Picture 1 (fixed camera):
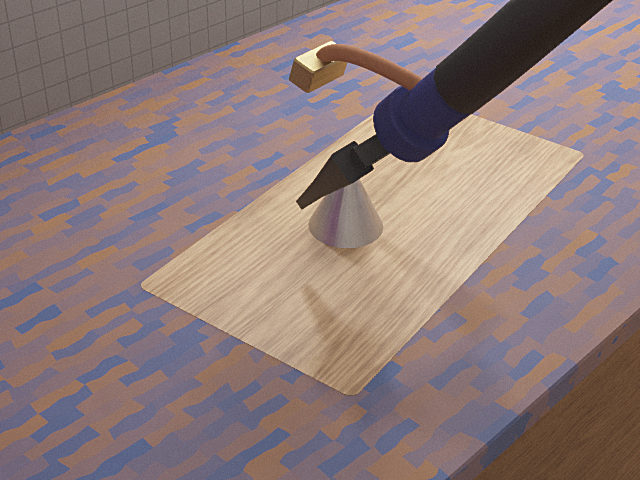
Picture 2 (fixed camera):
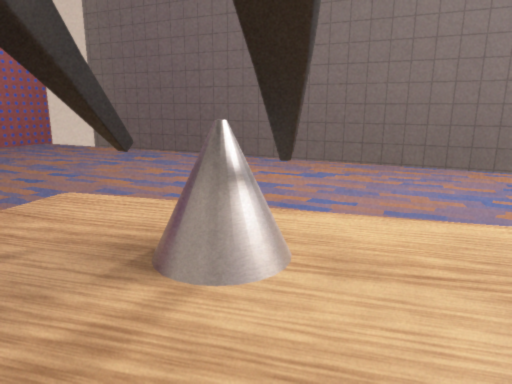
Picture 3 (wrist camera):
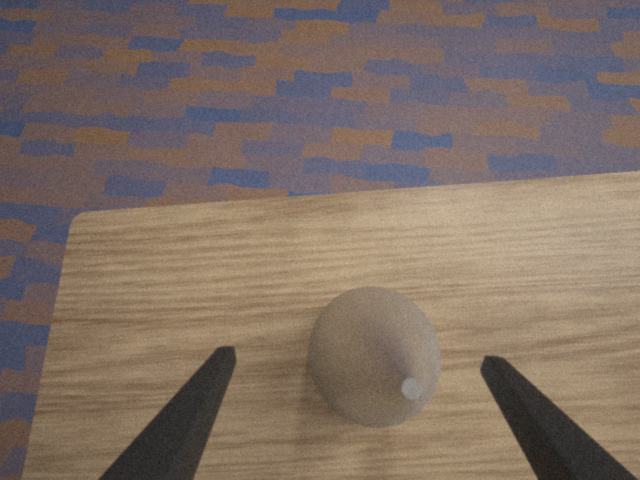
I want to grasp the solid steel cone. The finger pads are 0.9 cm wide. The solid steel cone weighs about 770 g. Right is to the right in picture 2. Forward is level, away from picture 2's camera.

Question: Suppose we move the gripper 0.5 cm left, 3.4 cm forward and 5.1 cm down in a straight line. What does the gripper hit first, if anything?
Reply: The solid steel cone
